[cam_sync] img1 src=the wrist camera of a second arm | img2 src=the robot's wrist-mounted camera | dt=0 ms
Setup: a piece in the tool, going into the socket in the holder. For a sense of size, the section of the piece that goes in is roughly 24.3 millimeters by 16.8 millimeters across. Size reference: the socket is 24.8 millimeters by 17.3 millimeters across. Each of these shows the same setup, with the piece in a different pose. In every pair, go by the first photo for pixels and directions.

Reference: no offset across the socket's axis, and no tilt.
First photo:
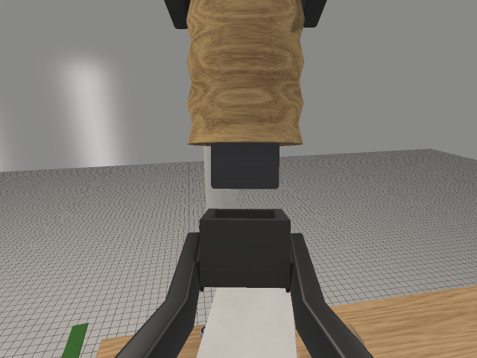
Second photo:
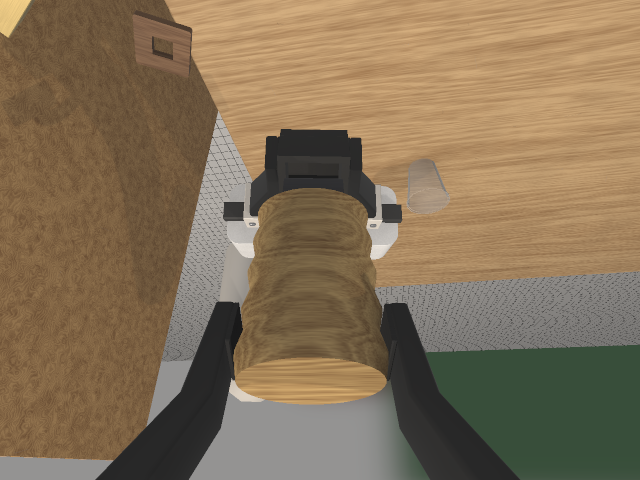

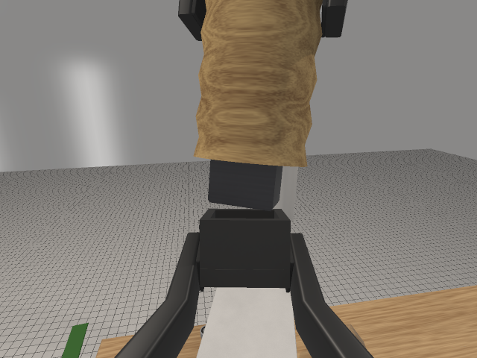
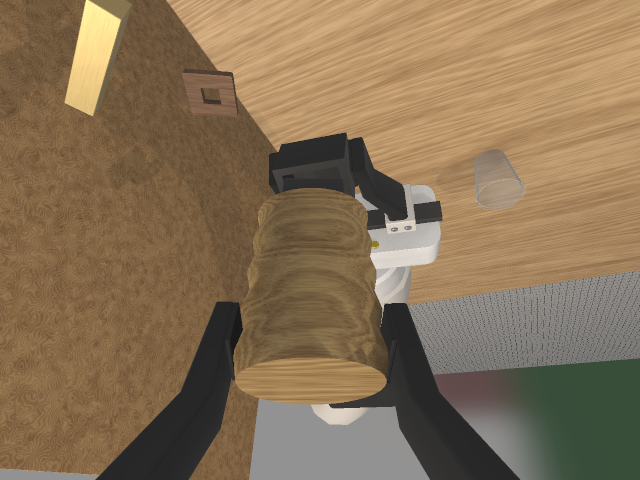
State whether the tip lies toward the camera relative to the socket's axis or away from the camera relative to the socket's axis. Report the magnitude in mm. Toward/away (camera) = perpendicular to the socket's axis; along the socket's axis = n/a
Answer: 0.0 mm

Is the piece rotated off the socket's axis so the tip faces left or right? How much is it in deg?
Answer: left, 5°

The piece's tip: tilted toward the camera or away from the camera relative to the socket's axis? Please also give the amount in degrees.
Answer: away, 4°

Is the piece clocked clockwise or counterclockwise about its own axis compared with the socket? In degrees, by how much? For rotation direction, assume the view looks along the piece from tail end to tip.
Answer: clockwise, 15°

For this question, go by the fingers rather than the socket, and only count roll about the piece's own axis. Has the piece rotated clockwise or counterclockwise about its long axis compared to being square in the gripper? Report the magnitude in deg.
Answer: 0°
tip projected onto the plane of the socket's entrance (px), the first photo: [244, 213]
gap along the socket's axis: 4.3 mm
